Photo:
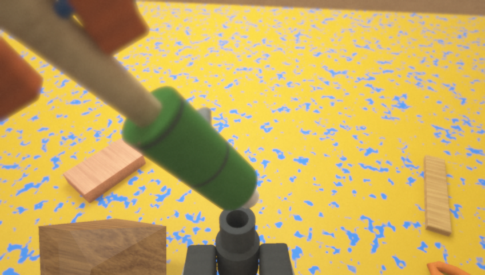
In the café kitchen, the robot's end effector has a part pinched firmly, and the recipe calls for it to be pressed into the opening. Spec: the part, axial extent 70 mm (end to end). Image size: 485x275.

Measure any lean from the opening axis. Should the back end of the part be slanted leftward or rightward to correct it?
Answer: It should be slanted rightward.

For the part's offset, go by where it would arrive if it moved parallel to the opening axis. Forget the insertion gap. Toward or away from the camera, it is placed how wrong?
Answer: Too much toward the camera

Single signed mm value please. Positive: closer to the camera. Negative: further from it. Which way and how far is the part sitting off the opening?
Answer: 1.1

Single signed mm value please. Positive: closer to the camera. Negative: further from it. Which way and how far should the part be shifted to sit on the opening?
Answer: -1.1

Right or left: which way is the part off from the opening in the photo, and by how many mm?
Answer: Right, 3.1 mm

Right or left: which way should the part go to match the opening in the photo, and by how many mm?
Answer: Left, 3.1 mm

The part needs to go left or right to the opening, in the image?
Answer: Left

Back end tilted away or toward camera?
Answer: toward

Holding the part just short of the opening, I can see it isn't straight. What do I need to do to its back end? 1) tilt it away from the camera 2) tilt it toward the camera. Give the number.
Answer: 1

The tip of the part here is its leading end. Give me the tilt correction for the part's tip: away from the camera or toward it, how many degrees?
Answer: Toward the camera, 17°
